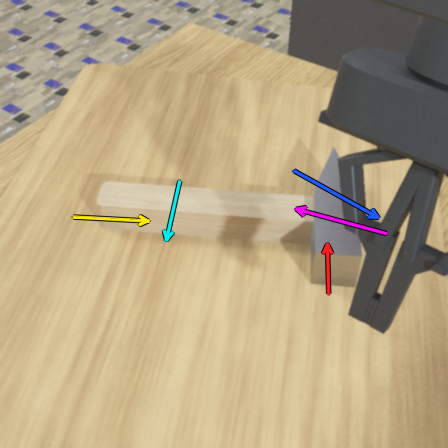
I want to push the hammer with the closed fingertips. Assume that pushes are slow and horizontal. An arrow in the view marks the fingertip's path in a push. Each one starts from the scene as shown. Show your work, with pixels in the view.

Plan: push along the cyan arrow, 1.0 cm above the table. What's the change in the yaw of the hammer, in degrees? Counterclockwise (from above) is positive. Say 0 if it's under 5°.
Center of mass: (323, 221)
Path: (179, 181) to (166, 239)
Looking along the push, its line passes 11.0 cm right of the center of mass.
Pushing on the right turns it counterclockwise.
Answer: 25

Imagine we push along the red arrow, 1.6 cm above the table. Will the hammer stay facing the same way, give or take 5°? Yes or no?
Center of mass: (323, 221)
Path: (328, 293) to (327, 244)
Looking along the push, its line passes 0.2 cm right of the center of mass.
That leaves almost no lever to turn it.
Answer: Yes

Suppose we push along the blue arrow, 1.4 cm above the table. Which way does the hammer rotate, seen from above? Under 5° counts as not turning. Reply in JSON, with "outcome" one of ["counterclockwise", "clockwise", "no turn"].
Center of mass: (323, 221)
Path: (294, 170) to (377, 217)
Looking along the push, its line passes 3.2 cm left of the center of mass.
Pushing on the left turns it clockwise.
Answer: {"outcome": "clockwise"}
